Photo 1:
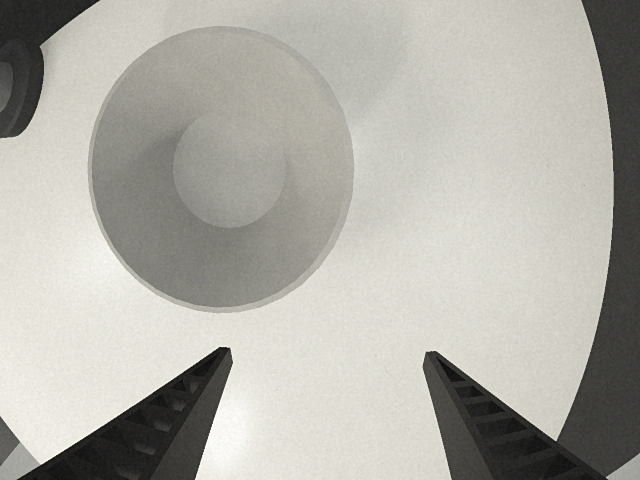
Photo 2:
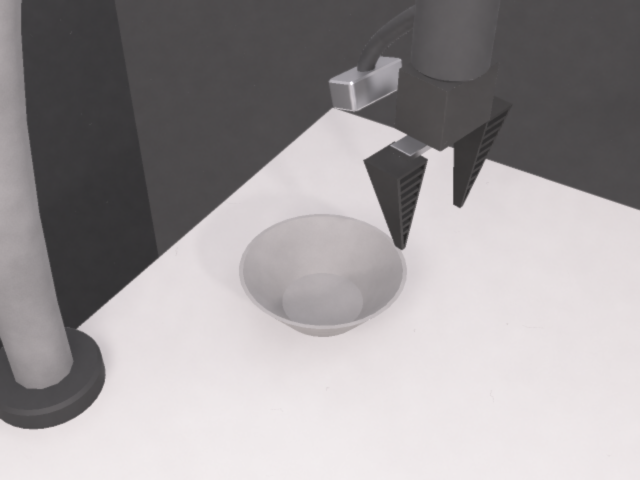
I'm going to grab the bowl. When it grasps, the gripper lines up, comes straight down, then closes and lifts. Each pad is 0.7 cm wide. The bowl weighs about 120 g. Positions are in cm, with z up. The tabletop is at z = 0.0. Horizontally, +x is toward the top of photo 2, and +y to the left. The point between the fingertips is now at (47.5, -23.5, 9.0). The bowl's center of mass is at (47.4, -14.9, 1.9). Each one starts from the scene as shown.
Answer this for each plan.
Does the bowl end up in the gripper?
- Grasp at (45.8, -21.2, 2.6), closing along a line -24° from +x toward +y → No
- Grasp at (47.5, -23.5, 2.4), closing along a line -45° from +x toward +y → No
